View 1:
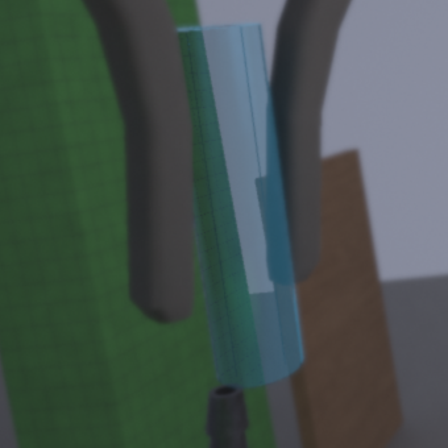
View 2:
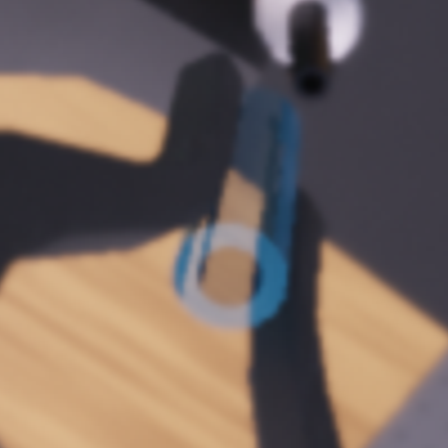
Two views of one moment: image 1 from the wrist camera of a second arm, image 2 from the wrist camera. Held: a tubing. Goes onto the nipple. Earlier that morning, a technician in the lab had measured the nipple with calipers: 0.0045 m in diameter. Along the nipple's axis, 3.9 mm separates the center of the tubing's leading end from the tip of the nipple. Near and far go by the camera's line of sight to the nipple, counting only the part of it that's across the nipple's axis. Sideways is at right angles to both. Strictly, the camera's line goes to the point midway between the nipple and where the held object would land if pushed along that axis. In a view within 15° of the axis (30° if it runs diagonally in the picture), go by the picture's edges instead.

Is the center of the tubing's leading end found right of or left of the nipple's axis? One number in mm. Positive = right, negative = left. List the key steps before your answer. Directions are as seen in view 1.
Leading end at (261, 368), nipple at (225, 390)
Gap along the axis ≈ 3.9 mm
Pushed straight on, it lands at (262, 404)
Its miss has a component of 36.5 px right
Scale that way ≈ 10.22 px/mm
Offset = 36.5 / 10.22 = 3.6 mm
=> 3.6
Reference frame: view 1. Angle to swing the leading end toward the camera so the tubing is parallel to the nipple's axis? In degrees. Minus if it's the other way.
3
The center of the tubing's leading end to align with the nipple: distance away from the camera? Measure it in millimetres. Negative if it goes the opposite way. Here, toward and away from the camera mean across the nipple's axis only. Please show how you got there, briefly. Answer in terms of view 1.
View 1: leading end at (261, 368), nipple at (225, 390)
View 2: leading end at (254, 130), nipple at (311, 84)
Let g be the gap along the axis, d the offset away from view 1's camera, and s the offset to the right in view 1
s ≈ 3.6 mm
In view 1 it looks 1.6 mm out along the axis: 0.92 g + 0.4 d - 0.01 s = 1.6
In view 2 it looks -5.5 mm across the axis (right is positive): 0.98 d - 0.18 s = -5.5
Solving: g = 3.9 mm, d = -5.0 mm
=> 5.0
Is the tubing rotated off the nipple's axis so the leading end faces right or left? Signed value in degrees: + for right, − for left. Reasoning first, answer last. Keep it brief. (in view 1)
Leading end at (261, 368)
30 mm back along its center line: (221, 79)
If it were straight, that would be at (248, 76)
The difference has a component of 27.9 px left
At about 11.04 px/mm, that's 27.9 / 11.04 = 2.5 mm
Its back end leans asin(2.5 / 30) = 5° that way, so its leading end points right
=> 5
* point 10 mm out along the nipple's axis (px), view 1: (221, 300)
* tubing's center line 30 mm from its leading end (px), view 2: (233, 252)
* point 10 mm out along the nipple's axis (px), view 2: (314, 126)
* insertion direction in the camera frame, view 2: [-0.02, -0.31, 0.95]
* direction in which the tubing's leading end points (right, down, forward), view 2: [0.03, -0.23, 0.97]
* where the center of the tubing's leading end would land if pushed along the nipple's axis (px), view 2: (254, 113)
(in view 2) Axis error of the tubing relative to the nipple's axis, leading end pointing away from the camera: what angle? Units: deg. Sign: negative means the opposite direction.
5
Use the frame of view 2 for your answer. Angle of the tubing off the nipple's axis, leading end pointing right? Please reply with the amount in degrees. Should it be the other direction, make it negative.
2
